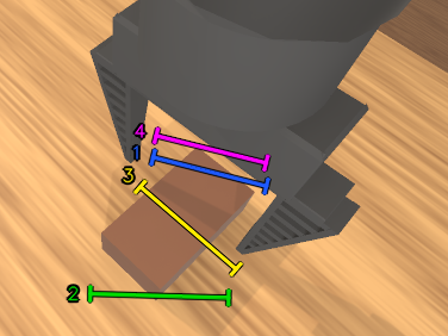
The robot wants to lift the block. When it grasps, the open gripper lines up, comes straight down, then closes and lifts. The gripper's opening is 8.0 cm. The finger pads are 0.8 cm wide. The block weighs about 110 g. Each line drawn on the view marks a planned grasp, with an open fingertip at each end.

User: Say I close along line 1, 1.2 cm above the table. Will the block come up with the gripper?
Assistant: No
